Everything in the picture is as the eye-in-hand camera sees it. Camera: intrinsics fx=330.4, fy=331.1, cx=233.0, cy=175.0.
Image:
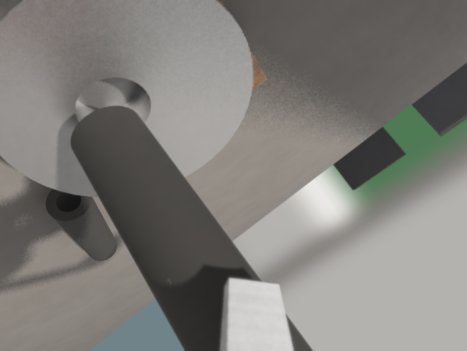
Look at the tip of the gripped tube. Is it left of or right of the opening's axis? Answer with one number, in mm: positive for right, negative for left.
-5.2
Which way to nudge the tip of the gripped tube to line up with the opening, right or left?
right
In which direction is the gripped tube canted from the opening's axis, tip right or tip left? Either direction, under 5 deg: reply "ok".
left
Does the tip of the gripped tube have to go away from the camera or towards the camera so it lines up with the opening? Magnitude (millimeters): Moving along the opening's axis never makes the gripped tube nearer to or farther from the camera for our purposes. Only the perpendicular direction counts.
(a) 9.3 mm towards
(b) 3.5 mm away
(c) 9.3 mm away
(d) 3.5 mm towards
d
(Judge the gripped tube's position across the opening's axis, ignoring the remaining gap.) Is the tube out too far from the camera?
Yes
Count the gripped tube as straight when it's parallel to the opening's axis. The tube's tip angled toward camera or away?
toward
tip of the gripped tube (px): (108, 135)
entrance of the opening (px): (115, 109)
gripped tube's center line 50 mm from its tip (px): (175, 238)
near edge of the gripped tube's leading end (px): (99, 108)
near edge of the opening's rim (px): (105, 78)
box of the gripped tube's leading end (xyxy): [70, 105, 141, 162]
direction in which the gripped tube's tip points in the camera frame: [-0.58, -0.69, 0.43]
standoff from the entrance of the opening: 9.5 mm
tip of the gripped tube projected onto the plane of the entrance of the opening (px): (103, 119)
